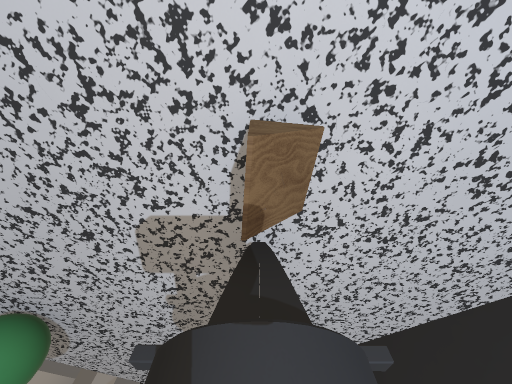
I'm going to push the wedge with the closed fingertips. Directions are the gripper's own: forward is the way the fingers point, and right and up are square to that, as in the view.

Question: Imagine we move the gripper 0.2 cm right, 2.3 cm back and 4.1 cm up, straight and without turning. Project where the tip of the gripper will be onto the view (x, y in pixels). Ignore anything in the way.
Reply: [262, 225]

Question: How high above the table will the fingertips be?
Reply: 2.8 cm

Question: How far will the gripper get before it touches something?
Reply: About 2.8 cm

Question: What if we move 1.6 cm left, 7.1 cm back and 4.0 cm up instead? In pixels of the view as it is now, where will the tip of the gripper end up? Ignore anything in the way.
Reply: [197, 357]
